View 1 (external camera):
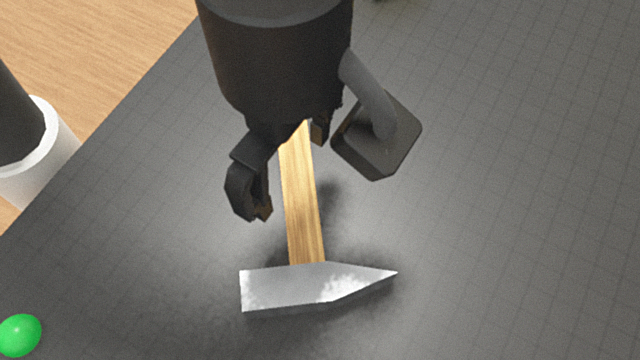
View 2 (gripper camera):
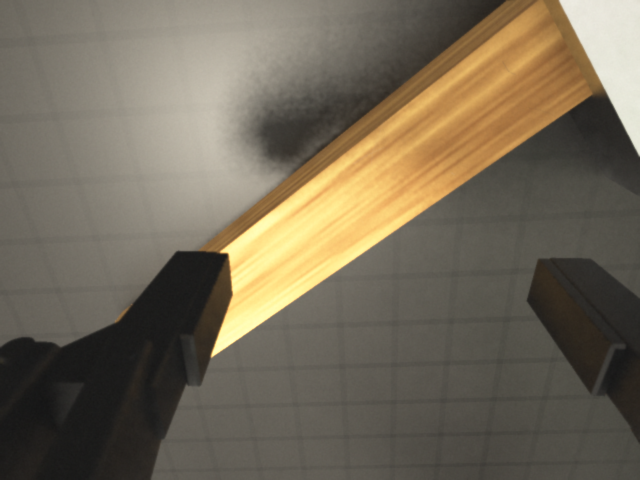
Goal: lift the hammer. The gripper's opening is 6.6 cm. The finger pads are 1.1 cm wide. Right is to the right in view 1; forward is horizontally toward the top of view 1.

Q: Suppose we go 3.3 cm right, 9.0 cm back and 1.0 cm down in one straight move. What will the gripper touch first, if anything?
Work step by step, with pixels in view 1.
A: Path of the gripper's tip: (292, 175) to (336, 291)
Height above the table: 5.9 cm to 4.9 cm
Nothing is in the way.
Answer: Nothing
